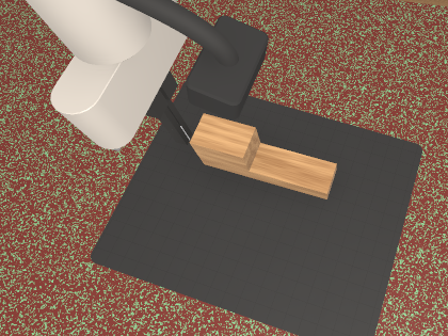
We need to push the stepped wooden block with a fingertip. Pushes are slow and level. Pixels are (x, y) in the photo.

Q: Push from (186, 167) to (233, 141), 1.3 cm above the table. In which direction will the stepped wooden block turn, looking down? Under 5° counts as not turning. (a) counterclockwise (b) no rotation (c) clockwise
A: c
